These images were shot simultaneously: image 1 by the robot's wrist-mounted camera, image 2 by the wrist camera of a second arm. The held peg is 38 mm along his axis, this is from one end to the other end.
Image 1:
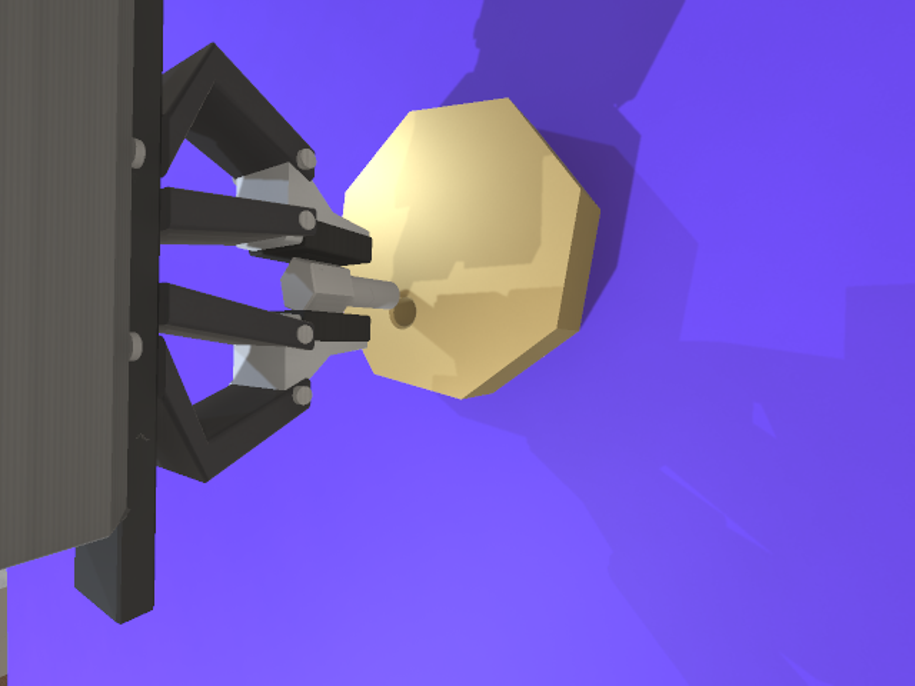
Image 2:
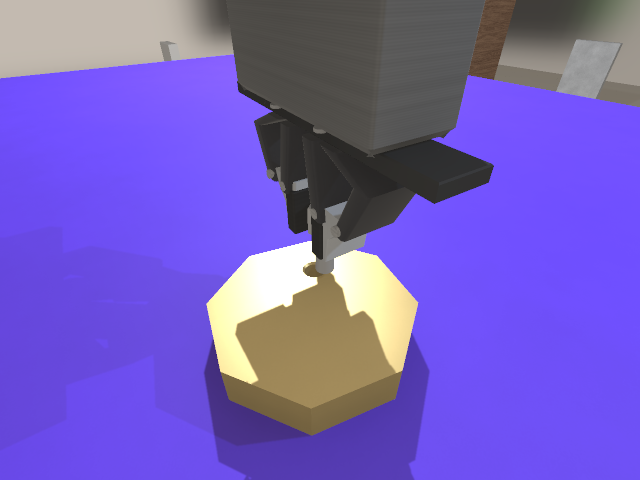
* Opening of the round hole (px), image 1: x=402, y=311
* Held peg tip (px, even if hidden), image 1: x=390, y=295
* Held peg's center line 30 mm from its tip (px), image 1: x=319, y=287
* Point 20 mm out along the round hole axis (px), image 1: x=360, y=307
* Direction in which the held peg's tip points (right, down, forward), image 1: [0.53, -0.02, 0.85]
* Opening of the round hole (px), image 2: x=314, y=269
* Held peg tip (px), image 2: x=324, y=268
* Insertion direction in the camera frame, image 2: [0.00, 0.80, 0.60]
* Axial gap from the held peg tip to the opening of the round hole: 3.1 mm
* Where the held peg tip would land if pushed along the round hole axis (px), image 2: x=324, y=272
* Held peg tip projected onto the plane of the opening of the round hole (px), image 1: x=395, y=296
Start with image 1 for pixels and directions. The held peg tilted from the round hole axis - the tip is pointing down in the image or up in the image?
Up
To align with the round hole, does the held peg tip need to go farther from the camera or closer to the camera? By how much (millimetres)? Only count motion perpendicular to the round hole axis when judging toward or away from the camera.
Closer, 3.9 mm
